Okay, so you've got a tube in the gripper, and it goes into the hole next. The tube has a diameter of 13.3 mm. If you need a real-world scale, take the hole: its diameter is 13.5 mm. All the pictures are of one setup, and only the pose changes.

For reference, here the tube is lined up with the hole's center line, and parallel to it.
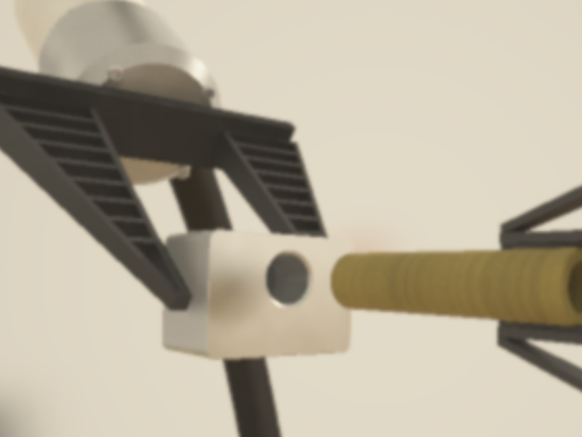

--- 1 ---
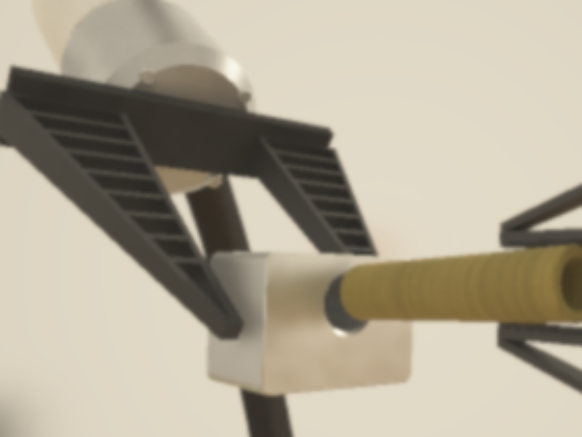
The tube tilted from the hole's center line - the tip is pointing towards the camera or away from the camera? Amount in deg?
away, 4°
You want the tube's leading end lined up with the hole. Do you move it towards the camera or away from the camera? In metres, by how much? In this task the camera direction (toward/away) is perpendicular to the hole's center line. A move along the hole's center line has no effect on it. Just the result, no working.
towards, 0.0022 m
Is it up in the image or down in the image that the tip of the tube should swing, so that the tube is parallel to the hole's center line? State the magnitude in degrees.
up, 3°
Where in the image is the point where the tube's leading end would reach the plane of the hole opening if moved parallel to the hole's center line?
[357, 291]
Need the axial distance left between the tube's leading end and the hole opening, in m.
0.0026 m

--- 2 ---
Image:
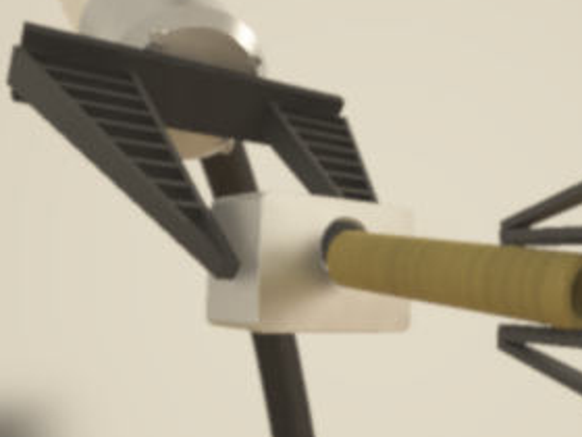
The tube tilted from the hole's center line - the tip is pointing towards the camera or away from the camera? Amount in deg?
towards, 4°
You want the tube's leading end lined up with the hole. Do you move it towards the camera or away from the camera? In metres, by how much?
away, 0.0019 m
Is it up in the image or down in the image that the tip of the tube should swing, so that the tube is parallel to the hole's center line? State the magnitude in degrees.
down, 6°
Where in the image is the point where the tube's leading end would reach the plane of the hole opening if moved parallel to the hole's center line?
[340, 259]
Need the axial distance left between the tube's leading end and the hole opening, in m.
0.0035 m

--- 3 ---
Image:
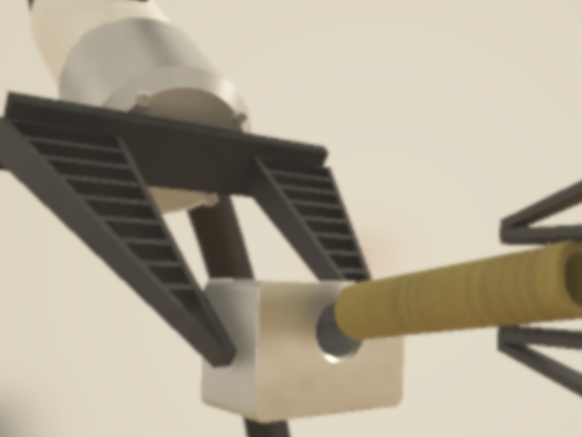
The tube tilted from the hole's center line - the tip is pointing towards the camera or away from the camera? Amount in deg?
away, 3°
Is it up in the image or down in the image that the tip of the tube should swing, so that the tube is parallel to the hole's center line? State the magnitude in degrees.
up, 8°
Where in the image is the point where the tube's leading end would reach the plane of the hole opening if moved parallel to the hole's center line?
[341, 310]
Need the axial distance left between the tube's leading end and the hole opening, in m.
0.0063 m
